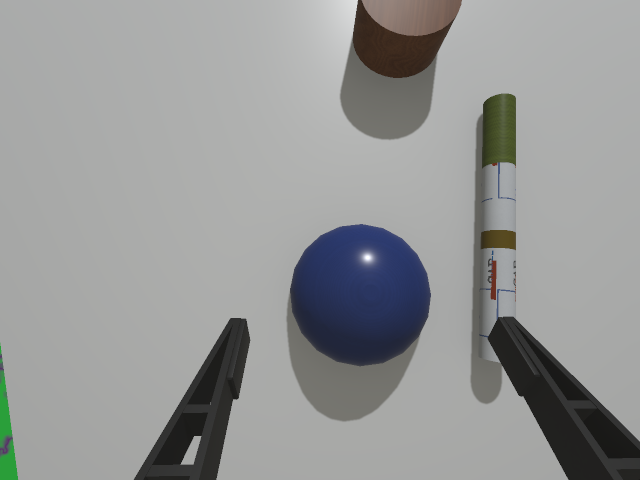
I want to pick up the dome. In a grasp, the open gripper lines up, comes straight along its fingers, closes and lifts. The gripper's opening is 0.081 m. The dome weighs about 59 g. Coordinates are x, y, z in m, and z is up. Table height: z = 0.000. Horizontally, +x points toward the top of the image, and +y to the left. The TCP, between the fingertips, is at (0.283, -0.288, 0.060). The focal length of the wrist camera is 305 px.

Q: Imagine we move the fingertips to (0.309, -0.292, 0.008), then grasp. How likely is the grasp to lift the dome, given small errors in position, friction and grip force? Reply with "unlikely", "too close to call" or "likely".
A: likely

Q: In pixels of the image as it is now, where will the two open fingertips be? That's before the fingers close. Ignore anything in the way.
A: (280, 264) and (438, 264)
